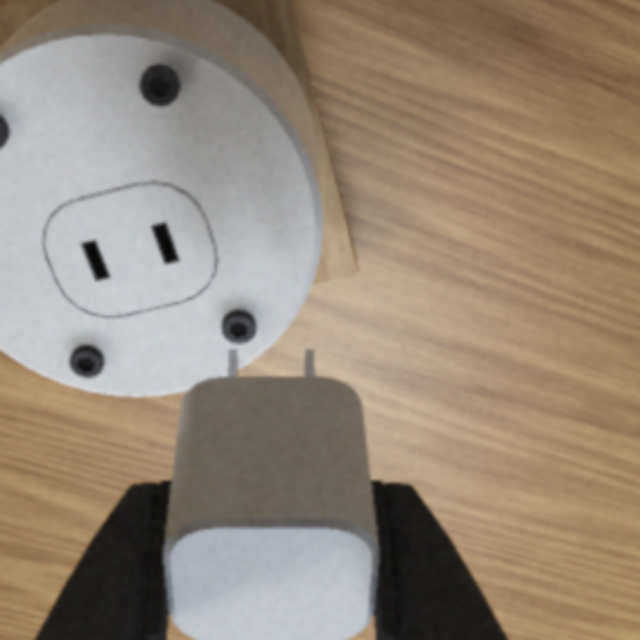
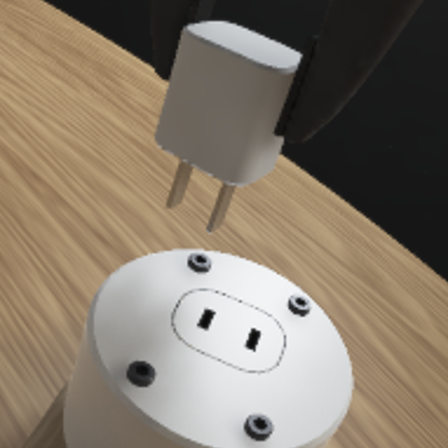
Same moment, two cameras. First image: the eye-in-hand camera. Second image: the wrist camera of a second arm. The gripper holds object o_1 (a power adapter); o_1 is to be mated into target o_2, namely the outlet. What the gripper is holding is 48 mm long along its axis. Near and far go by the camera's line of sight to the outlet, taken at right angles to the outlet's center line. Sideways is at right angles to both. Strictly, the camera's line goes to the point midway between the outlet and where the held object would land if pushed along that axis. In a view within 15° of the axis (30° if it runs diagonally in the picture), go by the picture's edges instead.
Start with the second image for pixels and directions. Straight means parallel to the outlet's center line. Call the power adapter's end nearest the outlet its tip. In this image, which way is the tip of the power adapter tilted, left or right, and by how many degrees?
Left, 2 degrees
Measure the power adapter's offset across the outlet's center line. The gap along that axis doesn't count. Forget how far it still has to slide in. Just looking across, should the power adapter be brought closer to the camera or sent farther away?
closer
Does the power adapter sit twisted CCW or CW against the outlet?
It sits twisted 15° CW.
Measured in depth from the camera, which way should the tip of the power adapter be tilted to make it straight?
Away from the camera
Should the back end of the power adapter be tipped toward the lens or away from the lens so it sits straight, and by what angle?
Toward the lens, 7°
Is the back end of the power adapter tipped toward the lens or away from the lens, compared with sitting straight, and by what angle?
Away from the lens, 7°
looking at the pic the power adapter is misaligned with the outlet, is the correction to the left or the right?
to the right
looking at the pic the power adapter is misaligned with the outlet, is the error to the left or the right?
to the left
